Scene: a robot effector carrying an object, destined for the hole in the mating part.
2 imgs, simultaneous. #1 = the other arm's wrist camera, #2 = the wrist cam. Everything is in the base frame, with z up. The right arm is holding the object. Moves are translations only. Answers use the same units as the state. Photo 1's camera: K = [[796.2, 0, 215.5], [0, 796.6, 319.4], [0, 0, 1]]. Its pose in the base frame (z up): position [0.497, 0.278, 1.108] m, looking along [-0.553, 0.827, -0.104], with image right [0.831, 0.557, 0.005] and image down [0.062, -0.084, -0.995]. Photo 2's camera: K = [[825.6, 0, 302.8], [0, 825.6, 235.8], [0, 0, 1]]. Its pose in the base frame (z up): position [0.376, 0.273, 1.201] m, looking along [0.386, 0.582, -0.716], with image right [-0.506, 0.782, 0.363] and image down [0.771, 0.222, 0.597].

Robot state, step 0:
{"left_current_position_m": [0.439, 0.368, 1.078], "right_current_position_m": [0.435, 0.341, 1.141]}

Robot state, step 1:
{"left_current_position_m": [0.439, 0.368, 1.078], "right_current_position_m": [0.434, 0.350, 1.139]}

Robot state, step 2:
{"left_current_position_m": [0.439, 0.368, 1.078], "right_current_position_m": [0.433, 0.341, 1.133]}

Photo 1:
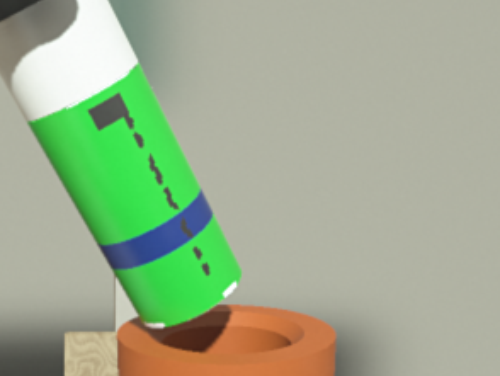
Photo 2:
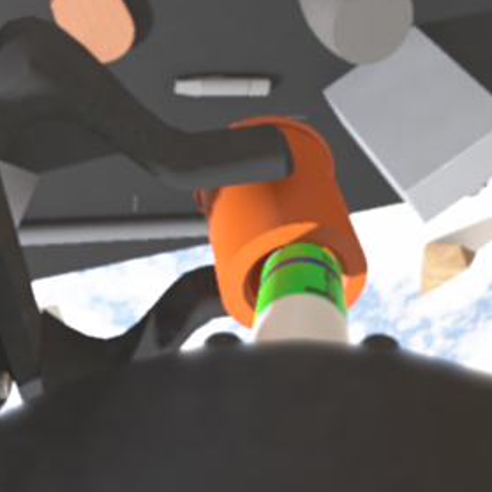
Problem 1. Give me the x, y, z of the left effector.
[0.439, 0.368, 1.078]
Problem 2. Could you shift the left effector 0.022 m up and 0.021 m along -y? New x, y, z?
[0.439, 0.347, 1.100]
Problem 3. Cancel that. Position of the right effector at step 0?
[0.435, 0.341, 1.141]
